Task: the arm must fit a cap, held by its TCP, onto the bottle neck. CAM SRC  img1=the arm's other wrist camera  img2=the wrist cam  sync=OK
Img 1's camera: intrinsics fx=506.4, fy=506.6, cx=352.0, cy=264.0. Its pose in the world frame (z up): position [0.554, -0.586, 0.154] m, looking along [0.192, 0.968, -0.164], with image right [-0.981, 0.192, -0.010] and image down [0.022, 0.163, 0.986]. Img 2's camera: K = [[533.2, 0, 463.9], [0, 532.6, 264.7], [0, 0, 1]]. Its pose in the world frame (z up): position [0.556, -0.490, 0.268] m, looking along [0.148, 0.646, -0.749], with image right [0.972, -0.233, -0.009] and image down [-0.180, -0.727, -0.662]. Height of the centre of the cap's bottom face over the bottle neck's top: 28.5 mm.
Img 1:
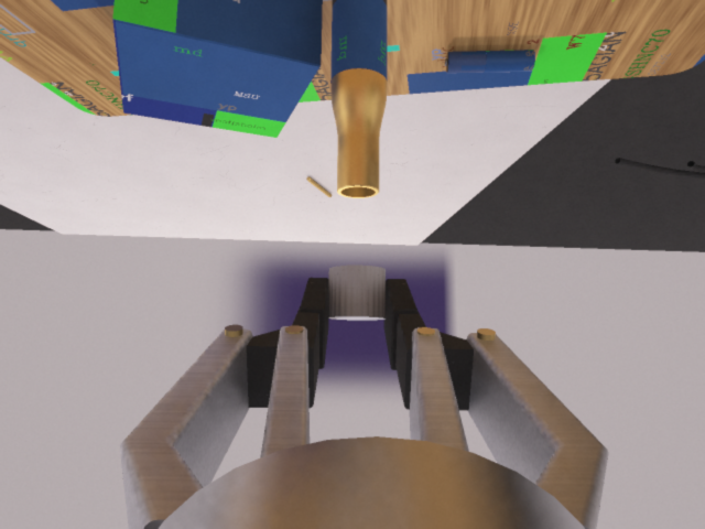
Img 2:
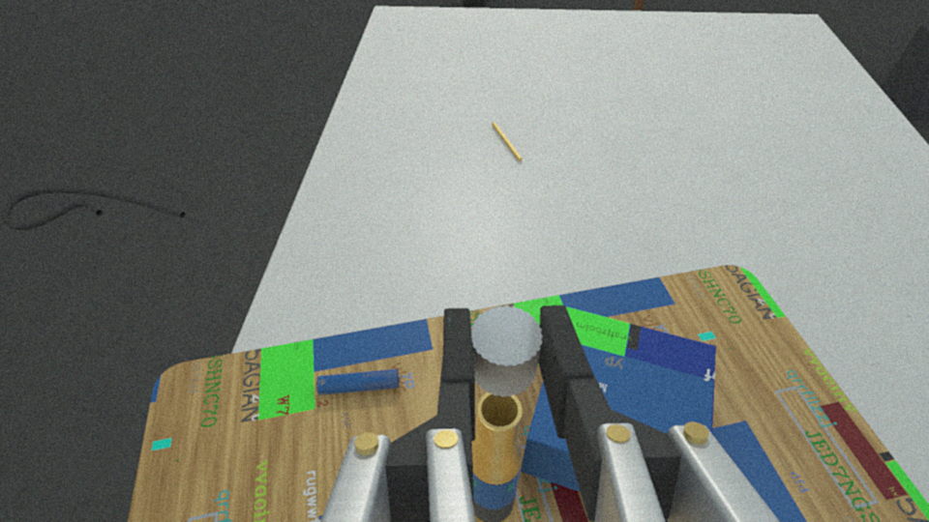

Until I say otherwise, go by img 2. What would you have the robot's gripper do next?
It's lined up and straight, so push it straight on.
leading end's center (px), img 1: (357, 269)
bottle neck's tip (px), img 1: (358, 192)
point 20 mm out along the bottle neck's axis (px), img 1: (357, 246)
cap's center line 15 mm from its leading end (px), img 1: (356, 311)
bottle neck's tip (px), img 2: (499, 409)
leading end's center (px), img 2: (503, 366)
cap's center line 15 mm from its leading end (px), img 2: (505, 339)
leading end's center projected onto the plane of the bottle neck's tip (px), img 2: (499, 409)
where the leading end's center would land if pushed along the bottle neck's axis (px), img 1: (358, 192)
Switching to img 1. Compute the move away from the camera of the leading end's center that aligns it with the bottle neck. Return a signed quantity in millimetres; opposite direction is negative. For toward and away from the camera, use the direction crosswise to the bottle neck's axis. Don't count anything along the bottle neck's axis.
0
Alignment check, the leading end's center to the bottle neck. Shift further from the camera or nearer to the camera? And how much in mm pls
0 mm
